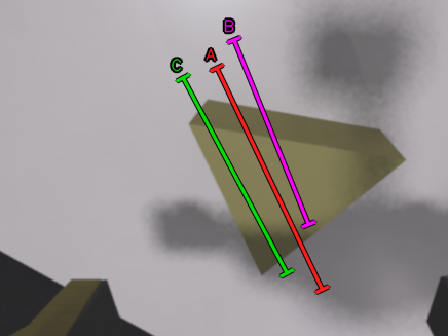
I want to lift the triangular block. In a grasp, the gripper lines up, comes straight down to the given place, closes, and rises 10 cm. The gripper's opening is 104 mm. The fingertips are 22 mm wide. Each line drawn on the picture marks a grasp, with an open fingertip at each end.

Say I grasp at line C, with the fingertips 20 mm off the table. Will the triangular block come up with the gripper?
Yes
